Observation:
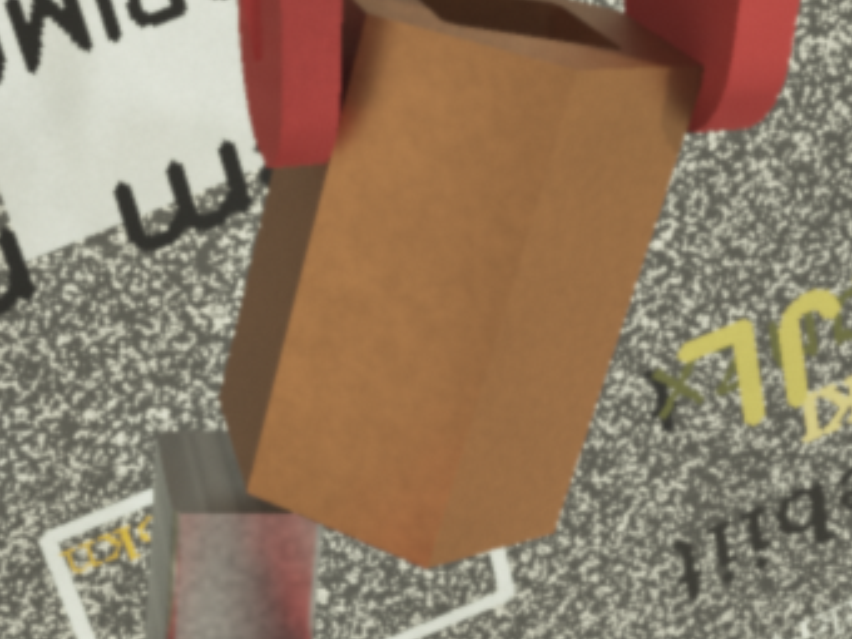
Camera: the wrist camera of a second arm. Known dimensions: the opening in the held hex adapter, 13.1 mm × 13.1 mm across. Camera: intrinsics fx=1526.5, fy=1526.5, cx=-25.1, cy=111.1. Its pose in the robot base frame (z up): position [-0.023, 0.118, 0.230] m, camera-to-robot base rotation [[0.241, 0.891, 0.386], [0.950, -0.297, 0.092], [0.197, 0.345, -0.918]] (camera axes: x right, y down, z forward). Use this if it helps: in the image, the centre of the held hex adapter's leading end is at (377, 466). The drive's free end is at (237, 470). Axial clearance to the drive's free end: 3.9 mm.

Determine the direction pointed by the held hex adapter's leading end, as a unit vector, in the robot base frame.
[0.92, -0.40, 0.00]
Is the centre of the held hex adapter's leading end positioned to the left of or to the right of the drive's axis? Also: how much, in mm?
11 mm right
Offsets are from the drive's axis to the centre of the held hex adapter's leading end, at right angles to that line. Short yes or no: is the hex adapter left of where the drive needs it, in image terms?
No
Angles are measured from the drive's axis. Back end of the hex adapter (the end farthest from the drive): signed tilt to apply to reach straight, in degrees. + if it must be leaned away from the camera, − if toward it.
-3°
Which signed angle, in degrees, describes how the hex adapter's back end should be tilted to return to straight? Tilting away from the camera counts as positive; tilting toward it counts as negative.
-3°
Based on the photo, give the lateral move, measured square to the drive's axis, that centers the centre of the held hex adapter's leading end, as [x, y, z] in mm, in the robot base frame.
[-2.2, -8.8, -7.3]
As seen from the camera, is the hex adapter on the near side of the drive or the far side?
near
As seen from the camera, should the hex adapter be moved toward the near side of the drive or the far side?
far
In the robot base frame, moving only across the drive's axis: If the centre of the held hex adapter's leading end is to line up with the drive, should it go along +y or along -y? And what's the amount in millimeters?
9 mm -y
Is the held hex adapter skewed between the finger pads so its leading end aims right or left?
left
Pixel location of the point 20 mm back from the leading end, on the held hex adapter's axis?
(439, 244)
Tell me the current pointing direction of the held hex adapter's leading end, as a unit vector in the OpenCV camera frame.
[-0.16, 0.93, 0.32]
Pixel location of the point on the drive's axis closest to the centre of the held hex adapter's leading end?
(240, 430)
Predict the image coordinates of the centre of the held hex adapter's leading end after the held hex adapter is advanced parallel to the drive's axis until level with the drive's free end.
(372, 507)
